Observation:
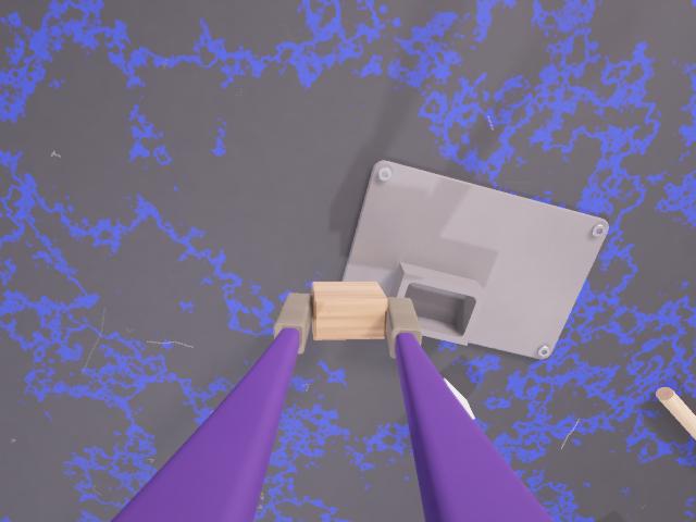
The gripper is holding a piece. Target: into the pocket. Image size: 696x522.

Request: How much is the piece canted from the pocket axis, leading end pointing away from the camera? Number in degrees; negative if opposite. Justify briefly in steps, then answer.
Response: If it were straight, the piece would be seen about 23° from end-on
It's seen about 21° from end-on
Its tail end leans 23 - 21 = 2° toward the camera, so its leading end points away from the camera
Answer: 2

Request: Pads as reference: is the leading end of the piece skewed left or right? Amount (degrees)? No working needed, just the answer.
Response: left, 8°

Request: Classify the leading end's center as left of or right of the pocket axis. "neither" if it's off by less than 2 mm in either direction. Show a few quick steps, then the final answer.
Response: Leading end at (344, 299), pocket at (436, 310)
Gap along the axis ≈ 2.0 mm
Pushed straight in, it lands at (344, 297)
Its miss has a component of 86.0 px left
Scale that way ≈ 2.31 px/mm
Offset = 86.0 / 2.31 = 37.2 mm
Answer: left

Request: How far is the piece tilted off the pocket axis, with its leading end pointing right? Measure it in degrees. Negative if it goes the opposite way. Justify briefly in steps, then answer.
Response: Leading end at (344, 299)
20 mm back along its center line: (350, 317)
If it were straight, that would be at (344, 320)
The difference has a component of 6.4 px right
At about 2.62 px/mm, that's 6.4 / 2.62 = 2.4 mm
Its tail end leans asin(2.4 / 20) = 7° that way, so its leading end points left
Answer: -7

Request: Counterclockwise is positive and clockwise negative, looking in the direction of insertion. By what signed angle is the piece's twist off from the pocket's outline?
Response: +12°

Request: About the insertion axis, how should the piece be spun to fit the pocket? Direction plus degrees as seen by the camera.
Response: CW 12°

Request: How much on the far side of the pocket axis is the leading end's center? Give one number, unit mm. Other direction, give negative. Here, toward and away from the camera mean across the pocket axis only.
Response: -16.9

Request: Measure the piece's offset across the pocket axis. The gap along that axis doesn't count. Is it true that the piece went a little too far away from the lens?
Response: No
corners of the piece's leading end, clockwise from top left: (313, 283), (374, 282), (373, 315), (313, 316)
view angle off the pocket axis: 28°
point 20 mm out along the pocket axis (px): (447, 331)
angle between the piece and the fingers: 8°
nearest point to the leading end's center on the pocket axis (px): (437, 312)
